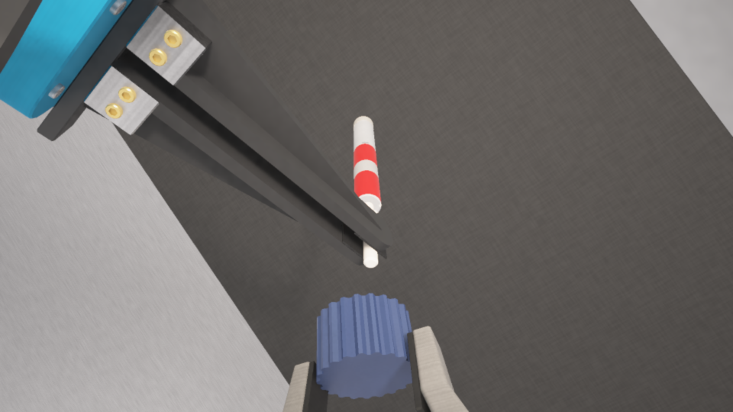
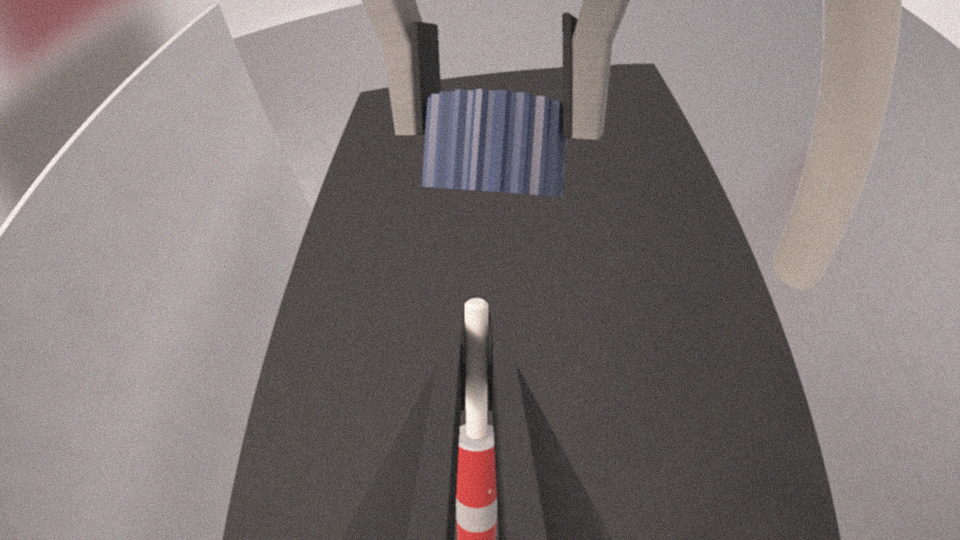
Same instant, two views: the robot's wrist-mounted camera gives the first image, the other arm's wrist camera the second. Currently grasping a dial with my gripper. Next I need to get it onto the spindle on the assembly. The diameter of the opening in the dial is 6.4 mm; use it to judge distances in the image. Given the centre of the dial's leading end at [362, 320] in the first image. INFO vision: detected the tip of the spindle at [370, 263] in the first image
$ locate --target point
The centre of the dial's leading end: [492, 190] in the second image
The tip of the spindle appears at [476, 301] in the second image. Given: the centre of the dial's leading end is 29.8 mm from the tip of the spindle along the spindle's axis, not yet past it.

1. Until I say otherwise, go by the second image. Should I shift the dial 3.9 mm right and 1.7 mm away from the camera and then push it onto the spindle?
No. That move goes the wrong way. Swing the dial's rear end 4° left and 9° toward the camera, pivoting on its leading end. Move the dial 3.9 mm left and 1.7 mm away from the camera. Then guide it straight on.
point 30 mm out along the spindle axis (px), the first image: [373, 318]
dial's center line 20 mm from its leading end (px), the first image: [367, 372]
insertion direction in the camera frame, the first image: [-0.03, -0.55, 0.83]
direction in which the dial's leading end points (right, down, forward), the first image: [-0.08, -0.68, 0.73]
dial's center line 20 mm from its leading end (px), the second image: [498, 109]
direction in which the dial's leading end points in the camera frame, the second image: [-0.07, 0.98, 0.19]
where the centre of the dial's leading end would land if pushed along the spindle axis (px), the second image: [491, 304]
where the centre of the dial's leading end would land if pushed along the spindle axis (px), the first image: [361, 266]

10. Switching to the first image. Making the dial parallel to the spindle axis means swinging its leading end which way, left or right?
right

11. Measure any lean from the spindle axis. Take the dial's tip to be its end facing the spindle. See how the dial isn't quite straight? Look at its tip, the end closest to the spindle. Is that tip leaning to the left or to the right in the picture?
Left
